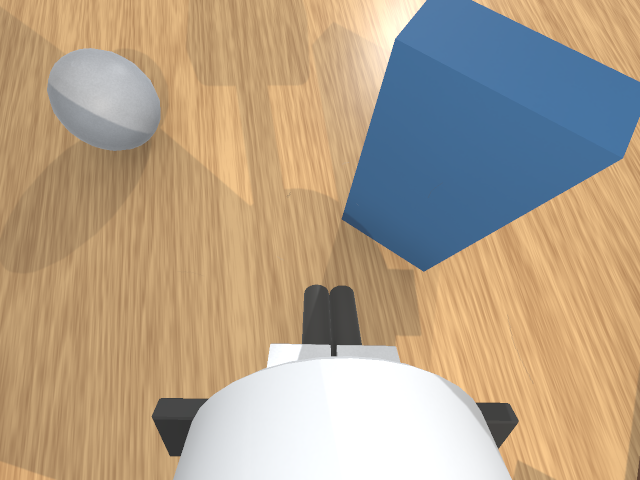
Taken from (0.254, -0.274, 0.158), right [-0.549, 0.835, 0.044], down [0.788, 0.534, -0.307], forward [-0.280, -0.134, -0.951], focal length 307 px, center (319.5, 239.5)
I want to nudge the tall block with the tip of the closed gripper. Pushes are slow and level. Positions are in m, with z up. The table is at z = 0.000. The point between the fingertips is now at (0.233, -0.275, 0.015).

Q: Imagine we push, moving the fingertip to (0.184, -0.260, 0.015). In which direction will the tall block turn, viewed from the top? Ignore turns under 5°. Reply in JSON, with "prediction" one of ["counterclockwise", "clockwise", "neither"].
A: {"prediction": "counterclockwise"}

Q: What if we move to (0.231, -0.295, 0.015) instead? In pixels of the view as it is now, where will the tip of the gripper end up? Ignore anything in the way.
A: (296, 270)

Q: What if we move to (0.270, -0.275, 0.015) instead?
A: (281, 370)

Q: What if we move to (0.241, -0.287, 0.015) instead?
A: (296, 297)
